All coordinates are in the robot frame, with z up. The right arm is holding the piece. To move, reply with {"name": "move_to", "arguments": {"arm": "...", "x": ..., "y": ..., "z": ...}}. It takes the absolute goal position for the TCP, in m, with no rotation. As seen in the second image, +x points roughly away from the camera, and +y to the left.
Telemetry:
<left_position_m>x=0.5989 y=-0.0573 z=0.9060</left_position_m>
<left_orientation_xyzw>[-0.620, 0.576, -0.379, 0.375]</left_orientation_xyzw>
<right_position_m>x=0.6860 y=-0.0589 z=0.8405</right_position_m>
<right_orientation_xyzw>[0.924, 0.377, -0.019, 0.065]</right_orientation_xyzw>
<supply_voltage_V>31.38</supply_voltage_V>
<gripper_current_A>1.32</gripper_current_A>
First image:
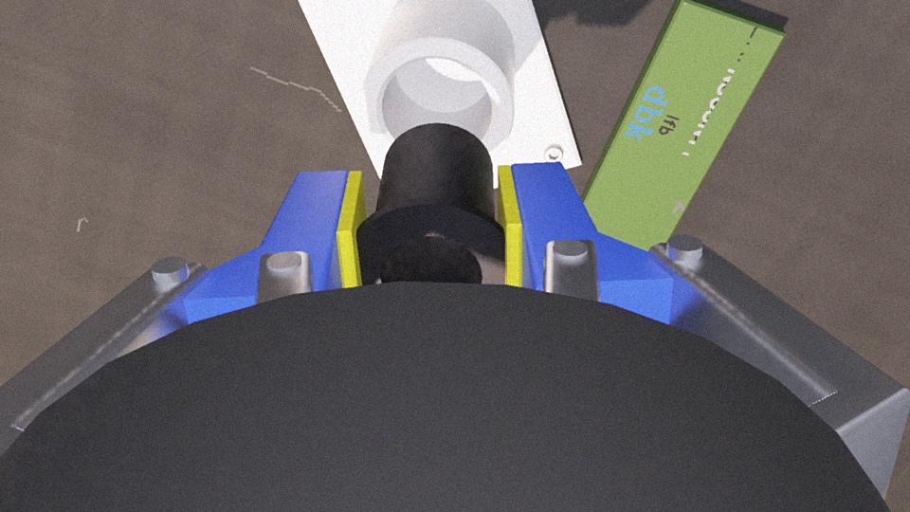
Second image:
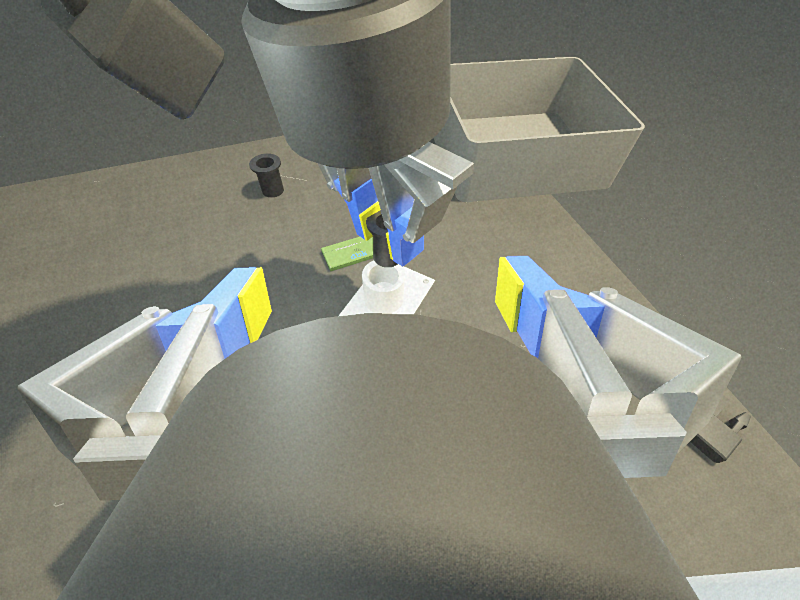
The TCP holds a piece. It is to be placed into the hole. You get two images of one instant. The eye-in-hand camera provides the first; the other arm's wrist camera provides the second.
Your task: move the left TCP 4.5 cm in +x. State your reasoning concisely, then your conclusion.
Now at x=0.5989 y=-0.0573 z=0.9060
Move by x=0.0450 y=0.0000 z=0.0000
x: 0.5989 + 0.0450 = 0.6439
y: -0.0573 + 0.0000 = -0.0573
z: 0.9060 + 0.0000 = 0.9060
Answer: {"name": "move_to", "arguments": {"arm": "left", "x": 0.6439, "y": -0.0573, "z": 0.9060}}
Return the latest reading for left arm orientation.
[-0.620, 0.576, -0.379, 0.375]
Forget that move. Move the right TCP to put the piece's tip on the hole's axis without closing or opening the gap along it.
{"name": "move_to", "arguments": {"arm": "right", "x": 0.6816, "y": -0.0560, "z": 0.8405}}
